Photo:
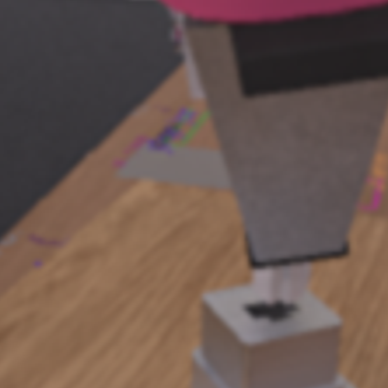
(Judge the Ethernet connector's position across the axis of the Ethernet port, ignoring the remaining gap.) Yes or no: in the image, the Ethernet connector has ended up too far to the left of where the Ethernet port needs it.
No
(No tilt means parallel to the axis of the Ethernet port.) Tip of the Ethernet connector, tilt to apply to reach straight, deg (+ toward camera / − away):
15°
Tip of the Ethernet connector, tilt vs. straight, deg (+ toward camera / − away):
-15°
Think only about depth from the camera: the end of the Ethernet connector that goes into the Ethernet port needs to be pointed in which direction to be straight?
Toward the camera
